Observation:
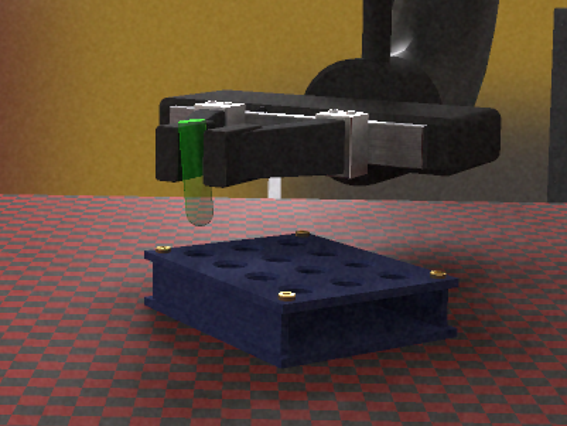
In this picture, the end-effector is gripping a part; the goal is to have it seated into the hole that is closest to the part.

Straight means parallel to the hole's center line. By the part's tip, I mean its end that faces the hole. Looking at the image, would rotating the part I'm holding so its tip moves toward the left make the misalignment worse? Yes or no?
No

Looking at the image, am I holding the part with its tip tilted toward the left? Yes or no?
No
